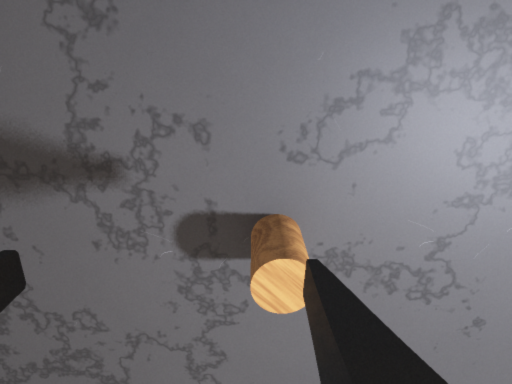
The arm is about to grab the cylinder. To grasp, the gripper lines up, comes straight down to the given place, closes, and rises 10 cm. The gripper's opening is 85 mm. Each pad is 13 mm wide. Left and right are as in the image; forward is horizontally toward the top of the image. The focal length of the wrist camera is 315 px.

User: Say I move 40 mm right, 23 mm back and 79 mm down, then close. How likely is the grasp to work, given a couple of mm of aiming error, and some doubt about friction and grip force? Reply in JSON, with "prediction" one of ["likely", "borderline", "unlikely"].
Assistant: {"prediction": "likely"}
